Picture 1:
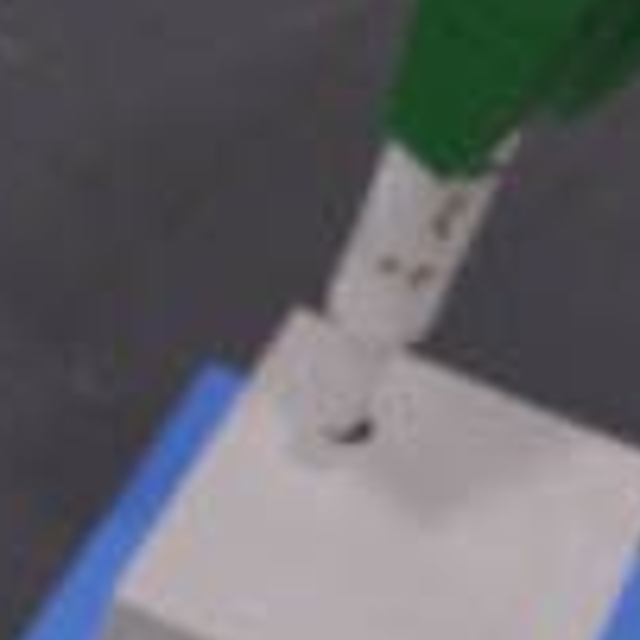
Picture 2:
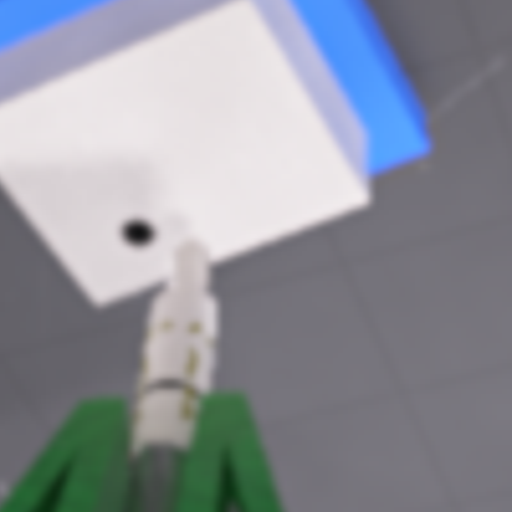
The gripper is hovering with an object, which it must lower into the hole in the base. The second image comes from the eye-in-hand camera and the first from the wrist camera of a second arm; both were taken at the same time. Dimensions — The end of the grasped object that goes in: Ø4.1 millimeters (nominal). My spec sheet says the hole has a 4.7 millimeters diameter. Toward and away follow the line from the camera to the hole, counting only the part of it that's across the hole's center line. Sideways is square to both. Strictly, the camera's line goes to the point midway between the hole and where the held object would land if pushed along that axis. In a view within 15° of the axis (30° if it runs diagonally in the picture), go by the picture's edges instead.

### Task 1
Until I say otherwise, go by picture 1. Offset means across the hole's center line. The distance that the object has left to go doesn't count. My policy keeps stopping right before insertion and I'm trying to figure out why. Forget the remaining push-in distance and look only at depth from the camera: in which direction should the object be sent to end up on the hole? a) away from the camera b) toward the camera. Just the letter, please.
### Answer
a

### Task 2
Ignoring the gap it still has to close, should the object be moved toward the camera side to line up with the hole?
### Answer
No

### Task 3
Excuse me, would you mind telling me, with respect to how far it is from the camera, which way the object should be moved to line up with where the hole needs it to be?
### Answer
Farther from the camera

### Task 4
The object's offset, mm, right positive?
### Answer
-1.0 mm

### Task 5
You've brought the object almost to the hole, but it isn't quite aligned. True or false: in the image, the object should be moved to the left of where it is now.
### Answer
False

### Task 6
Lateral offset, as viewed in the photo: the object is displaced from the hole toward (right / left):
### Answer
Left
